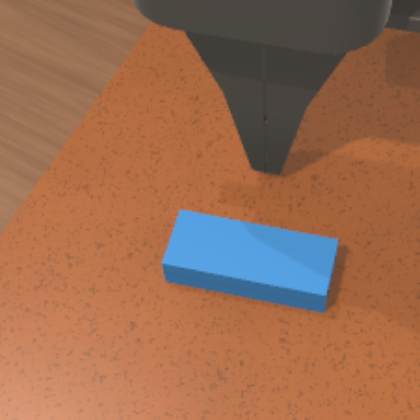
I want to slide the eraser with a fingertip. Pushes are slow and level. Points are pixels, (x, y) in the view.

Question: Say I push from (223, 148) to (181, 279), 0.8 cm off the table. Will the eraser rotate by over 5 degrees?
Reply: Yes
